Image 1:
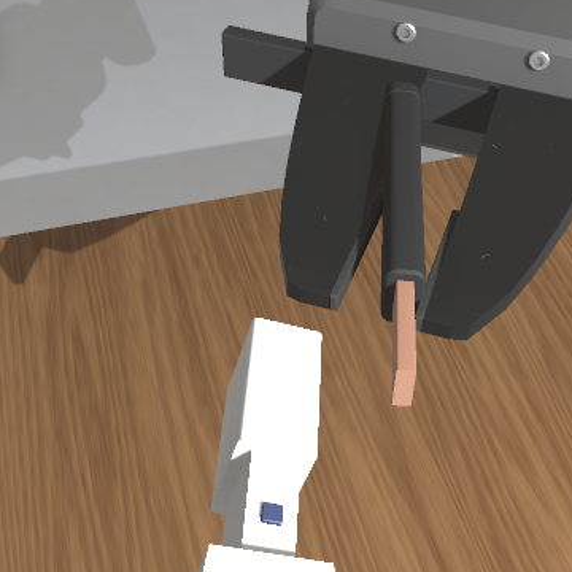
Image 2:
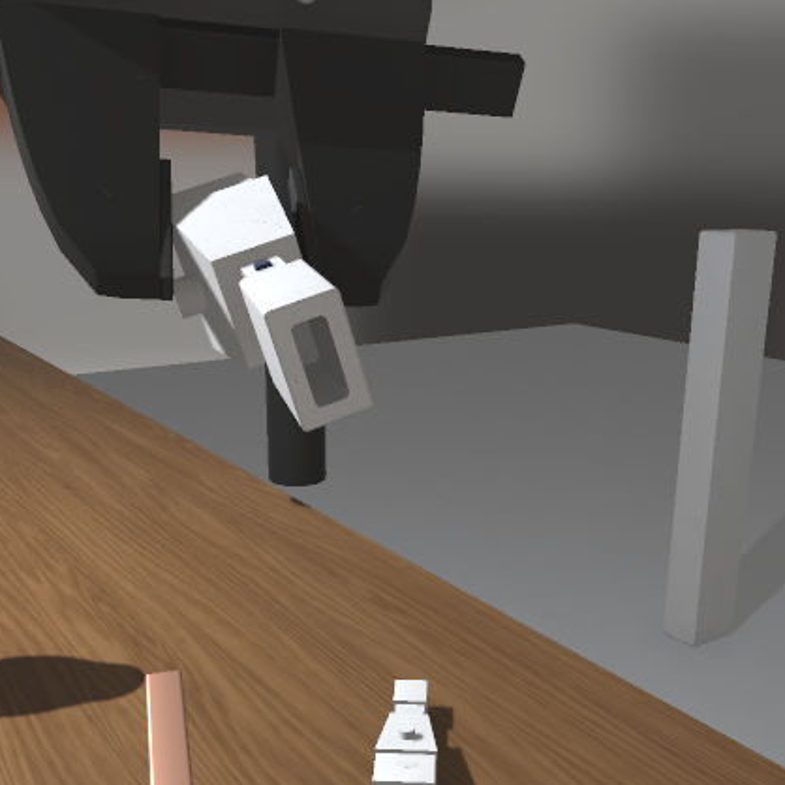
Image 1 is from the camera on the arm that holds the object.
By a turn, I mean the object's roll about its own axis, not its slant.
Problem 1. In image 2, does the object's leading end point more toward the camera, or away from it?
Toward
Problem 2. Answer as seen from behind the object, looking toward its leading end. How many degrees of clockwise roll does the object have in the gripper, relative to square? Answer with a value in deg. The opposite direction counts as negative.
20.8
